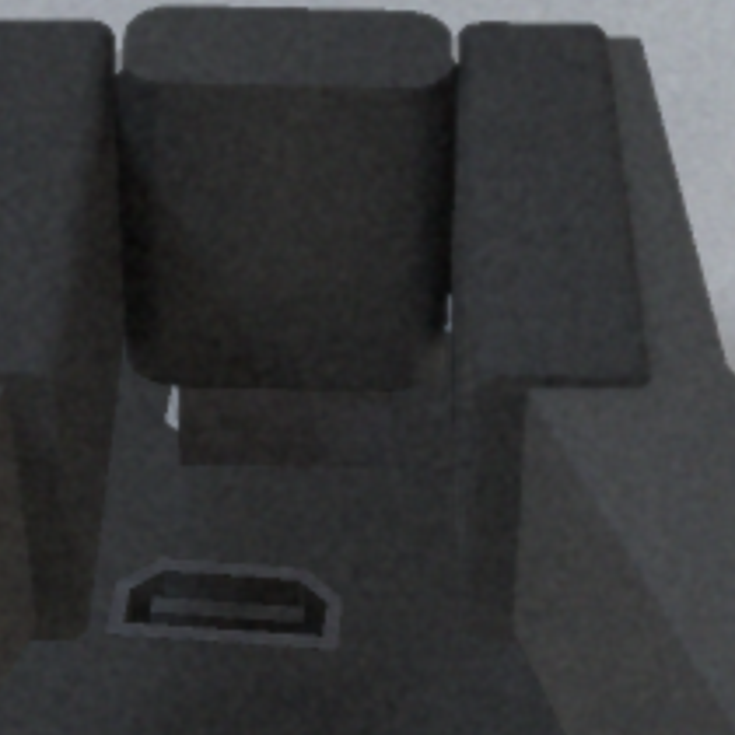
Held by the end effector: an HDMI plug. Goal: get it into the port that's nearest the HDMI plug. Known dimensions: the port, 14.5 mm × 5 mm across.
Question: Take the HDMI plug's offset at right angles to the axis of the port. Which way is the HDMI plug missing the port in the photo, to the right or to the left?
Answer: It's missing it to the right.

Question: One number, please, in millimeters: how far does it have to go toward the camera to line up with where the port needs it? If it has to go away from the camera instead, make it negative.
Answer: -2.4 mm

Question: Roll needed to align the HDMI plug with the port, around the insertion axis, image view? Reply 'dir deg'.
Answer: cw 3.9

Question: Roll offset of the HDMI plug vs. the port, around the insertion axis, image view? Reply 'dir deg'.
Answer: ccw 3.9

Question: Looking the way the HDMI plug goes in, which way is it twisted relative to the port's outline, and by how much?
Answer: Counterclockwise, 3.9°
